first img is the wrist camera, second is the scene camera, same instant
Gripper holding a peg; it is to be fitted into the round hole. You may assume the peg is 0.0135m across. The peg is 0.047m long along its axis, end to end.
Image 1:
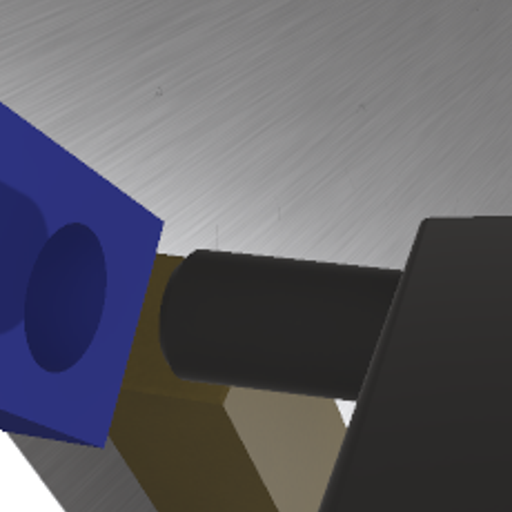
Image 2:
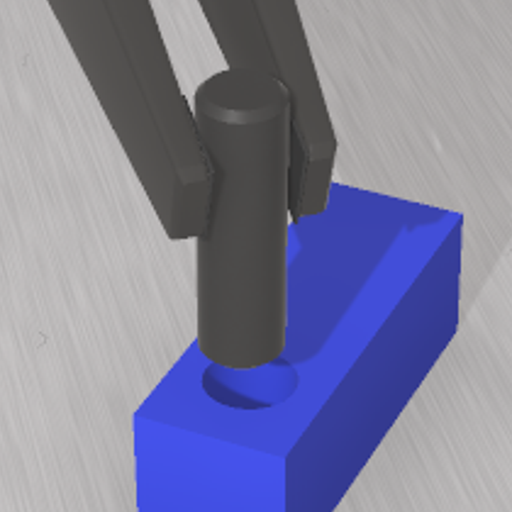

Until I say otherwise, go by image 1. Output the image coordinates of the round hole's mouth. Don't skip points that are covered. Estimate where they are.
x=67, y=297
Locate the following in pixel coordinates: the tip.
x=182, y=313
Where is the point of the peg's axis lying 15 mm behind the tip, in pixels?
x=320, y=328
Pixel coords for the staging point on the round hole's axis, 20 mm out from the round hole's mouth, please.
x=247, y=323
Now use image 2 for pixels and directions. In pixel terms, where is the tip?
x=241, y=346
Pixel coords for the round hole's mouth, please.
x=250, y=379
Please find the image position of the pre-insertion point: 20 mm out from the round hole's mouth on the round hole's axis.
x=248, y=275
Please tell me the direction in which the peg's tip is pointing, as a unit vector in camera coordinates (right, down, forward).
[-0.01, 0.76, 0.65]
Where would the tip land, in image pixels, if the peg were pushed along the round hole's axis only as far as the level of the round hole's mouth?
x=242, y=399
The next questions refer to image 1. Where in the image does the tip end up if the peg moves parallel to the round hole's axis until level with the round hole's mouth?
x=93, y=300
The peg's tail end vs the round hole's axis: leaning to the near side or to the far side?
Far side
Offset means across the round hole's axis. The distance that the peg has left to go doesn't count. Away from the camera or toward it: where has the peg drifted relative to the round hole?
Away from it
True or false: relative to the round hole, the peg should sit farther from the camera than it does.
False
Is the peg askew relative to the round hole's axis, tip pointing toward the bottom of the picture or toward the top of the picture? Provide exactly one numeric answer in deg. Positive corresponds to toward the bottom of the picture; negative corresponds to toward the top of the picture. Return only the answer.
1
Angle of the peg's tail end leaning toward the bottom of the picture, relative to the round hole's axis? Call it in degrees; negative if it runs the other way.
-1
